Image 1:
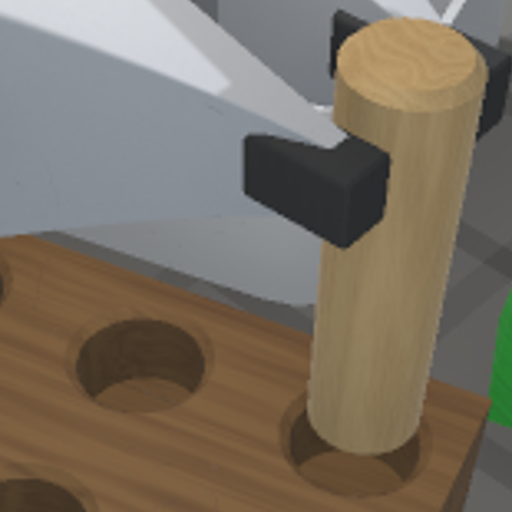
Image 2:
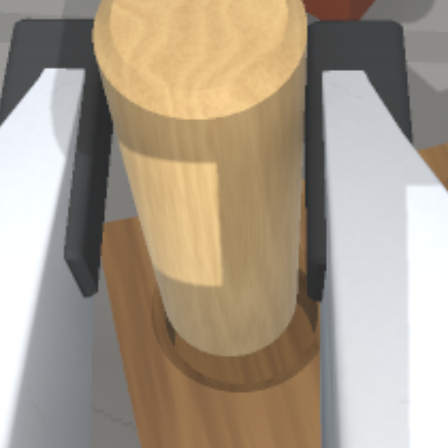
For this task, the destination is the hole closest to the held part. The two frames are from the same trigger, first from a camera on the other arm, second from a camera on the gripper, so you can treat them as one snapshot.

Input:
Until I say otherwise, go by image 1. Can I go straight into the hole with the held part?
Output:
Yes. It's lined up and straight, so guide it straight in.
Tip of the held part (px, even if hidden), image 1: (362, 417)
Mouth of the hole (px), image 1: (355, 436)
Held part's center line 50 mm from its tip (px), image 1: (397, 172)
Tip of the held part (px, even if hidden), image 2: (230, 298)
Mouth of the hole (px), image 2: (240, 307)
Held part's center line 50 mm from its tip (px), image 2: (210, 122)
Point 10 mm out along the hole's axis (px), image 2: (238, 282)
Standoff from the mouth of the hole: 0.4 cm
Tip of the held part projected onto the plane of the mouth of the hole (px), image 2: (231, 307)
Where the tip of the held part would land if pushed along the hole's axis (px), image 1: (360, 432)

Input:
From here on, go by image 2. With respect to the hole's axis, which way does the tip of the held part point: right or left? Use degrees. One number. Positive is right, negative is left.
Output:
0

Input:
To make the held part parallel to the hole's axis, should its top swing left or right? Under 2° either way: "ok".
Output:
ok
